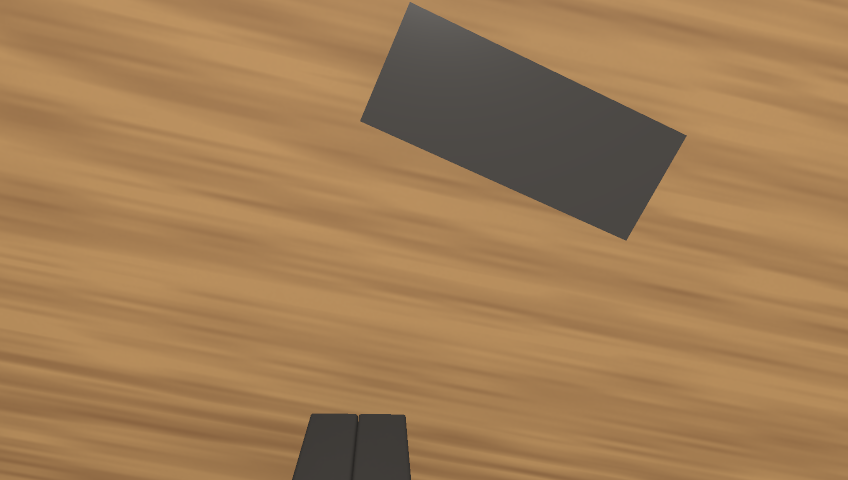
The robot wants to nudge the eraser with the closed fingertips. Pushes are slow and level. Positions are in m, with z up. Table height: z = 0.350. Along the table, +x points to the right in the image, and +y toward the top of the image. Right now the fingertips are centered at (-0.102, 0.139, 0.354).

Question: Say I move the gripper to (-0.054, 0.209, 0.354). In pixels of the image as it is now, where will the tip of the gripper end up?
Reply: (632, 96)

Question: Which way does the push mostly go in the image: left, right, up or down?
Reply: up

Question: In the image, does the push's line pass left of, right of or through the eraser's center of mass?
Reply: Right of it

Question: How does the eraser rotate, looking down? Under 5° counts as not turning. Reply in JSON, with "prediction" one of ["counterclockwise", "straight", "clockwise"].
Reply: {"prediction": "counterclockwise"}

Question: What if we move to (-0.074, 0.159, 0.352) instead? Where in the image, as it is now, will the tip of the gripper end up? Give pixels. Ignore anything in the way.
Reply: (500, 354)

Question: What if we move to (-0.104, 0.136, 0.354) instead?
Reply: (353, 461)

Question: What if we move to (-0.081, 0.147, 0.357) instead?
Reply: (467, 421)
